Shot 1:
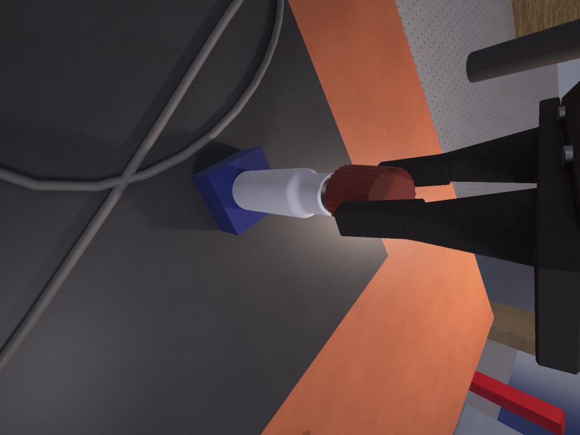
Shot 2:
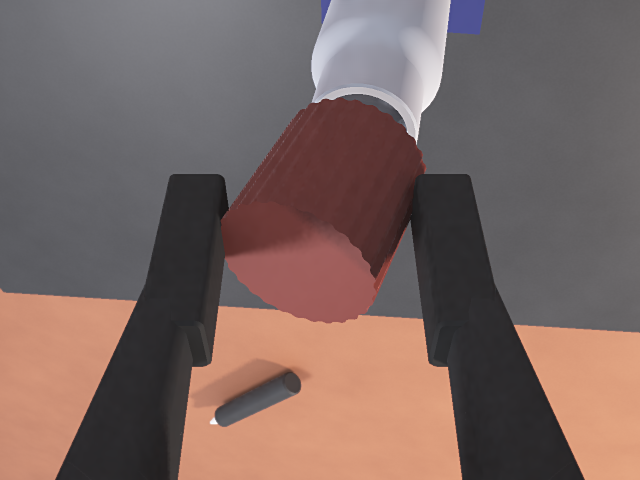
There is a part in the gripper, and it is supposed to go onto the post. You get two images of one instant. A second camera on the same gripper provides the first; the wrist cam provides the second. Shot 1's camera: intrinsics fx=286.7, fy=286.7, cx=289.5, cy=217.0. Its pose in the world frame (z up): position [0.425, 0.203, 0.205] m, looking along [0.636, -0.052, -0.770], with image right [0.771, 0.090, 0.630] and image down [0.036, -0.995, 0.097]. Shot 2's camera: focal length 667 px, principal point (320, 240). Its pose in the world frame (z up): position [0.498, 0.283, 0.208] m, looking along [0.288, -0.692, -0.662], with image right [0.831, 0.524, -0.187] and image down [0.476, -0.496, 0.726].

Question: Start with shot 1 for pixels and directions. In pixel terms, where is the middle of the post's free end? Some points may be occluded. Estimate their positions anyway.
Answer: (333, 194)
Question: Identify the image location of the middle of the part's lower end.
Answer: (348, 193)
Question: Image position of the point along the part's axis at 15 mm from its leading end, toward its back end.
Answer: (371, 197)
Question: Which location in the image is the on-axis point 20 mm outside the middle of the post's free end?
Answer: (366, 196)
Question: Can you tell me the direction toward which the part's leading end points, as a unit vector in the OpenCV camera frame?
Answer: [-0.48, -0.20, 0.86]
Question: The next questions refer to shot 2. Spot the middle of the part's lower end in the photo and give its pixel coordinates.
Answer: (354, 161)
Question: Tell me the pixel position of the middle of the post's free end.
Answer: (361, 132)
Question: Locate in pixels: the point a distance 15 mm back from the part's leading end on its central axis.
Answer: (322, 216)
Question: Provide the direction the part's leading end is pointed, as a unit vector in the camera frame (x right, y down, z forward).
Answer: [0.38, -0.69, 0.62]
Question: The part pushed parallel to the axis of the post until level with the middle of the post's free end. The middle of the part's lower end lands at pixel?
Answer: (362, 128)
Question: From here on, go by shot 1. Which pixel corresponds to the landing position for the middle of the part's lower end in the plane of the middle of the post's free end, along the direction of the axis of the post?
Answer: (332, 192)
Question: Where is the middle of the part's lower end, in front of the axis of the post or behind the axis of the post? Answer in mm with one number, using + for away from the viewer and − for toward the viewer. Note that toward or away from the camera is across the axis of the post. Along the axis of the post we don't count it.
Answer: -0.4
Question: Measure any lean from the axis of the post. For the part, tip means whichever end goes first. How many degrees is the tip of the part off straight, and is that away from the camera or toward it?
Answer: 10°, away from the camera
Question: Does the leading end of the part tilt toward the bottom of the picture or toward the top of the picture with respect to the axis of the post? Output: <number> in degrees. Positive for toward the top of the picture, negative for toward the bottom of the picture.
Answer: 6
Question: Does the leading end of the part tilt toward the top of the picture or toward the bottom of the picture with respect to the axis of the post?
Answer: up
